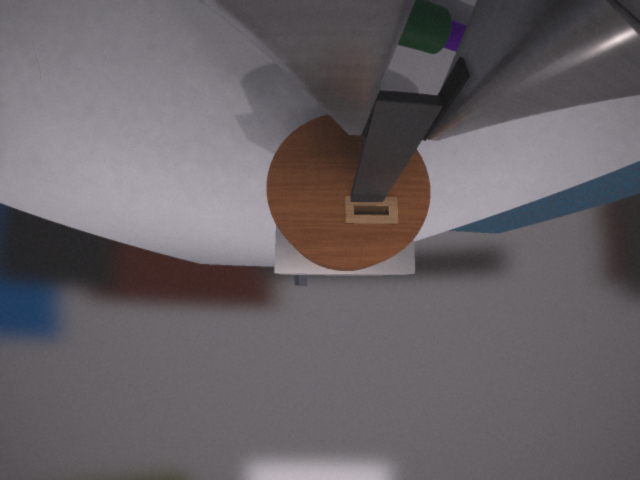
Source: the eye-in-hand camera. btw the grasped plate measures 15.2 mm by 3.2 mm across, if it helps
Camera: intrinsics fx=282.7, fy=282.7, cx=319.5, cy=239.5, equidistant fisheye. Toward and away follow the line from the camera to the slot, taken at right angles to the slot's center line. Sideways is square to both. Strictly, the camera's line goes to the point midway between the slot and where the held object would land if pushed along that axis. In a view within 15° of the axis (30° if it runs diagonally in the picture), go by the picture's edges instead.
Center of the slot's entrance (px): (371, 209)
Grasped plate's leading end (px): (366, 198)
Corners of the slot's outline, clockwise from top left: (354, 205), (388, 205), (389, 214), (354, 214)
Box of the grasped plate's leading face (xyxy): [350, 195, 382, 202]
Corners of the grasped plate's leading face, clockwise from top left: (350, 195), (382, 195), (382, 202), (350, 201)
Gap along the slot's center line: 0.1 cm
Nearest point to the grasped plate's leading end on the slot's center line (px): (372, 209)
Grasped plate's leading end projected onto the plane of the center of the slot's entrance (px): (366, 199)
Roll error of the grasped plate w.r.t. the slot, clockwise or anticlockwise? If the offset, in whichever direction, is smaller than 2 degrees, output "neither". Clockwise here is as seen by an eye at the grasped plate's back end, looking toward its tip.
neither
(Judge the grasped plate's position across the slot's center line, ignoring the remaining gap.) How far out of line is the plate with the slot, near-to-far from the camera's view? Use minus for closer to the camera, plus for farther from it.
+3 mm
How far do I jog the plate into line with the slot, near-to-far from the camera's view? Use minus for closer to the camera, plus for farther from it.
-3 mm
